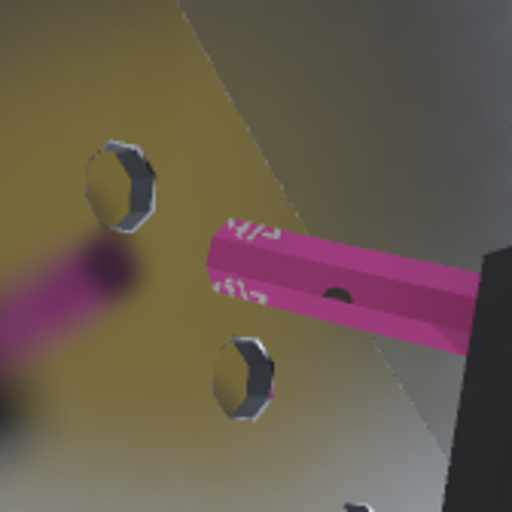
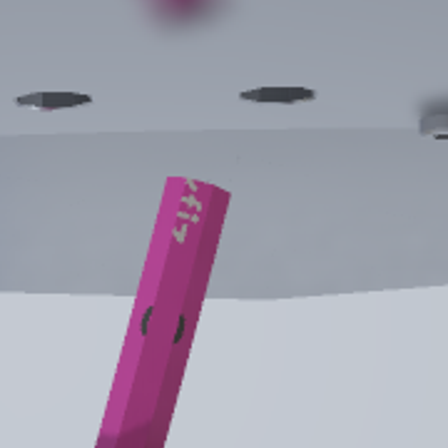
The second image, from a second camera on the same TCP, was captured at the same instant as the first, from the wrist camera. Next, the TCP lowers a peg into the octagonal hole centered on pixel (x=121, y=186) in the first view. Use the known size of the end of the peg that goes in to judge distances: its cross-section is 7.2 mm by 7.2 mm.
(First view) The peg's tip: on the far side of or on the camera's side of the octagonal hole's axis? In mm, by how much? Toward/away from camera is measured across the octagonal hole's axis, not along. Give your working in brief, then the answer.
The first view: leading end at (231, 256), octagonal hole at (121, 186)
The second view: leading end at (198, 187), octagonal hole at (278, 96)
Let g be the gap along the axis, d the offset away from the first view's camera, and s the offset downward in the first view
s ≈ 7.8 mm
In the first view it looks 9.7 mm out along the axis: 0.6 g + 0.8 d - 0.04 s = 9.7
In the second view it looks 9.6 mm out along the axis: 0.97 g + 0.18 d - 0.14 s = 9.6
Solving: g = 10.1 mm, d = 4.9 mm
=> Far side, 4.9 mm
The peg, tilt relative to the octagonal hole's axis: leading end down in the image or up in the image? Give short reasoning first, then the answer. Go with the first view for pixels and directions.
Leading end at (231, 256)
20 mm back along its center line: (400, 297)
If it were straight, that would be at (381, 245)
The difference has a component of 55.5 px down in the image
At about 11.38 px/mm, that's 55.5 / 11.38 = 4.9 mm
Its rear end leans asin(4.9 / 20) = 14° that way, so its leading end points up in the image
=> Up
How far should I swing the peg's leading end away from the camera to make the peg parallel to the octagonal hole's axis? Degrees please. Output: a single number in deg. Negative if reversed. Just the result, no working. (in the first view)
7
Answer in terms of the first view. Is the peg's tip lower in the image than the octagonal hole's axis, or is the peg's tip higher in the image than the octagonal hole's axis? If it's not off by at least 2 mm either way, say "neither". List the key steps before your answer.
Leading end at (231, 256), octagonal hole at (121, 186)
Gap along the axis ≈ 10.1 mm
Pushed straight in, it lands at (167, 261)
Its miss has a component of 78.4 px down in the image
Scale that way ≈ 10.04 px/mm
Offset = 78.4 / 10.04 = 7.8 mm
=> Lower
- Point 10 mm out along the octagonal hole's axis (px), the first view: (184, 178)
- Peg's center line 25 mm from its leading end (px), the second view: (139, 408)
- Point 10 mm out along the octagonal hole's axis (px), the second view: (282, 185)
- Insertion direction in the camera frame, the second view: [-0.01, -1.00, 0.04]
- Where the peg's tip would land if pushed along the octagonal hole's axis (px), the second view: (195, 97)
